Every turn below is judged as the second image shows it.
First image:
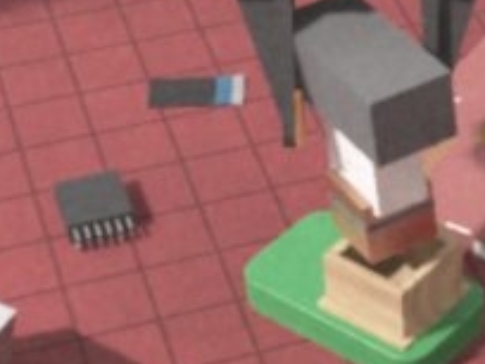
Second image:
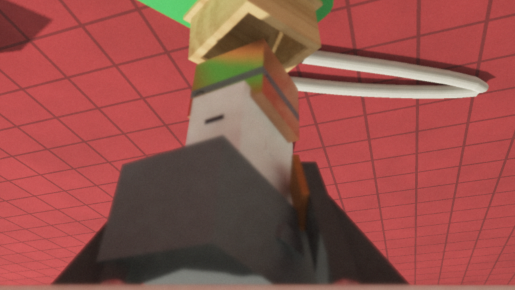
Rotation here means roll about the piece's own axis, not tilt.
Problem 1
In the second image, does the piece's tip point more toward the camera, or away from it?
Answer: Away

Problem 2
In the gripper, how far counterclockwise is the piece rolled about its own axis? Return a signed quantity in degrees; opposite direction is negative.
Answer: 31
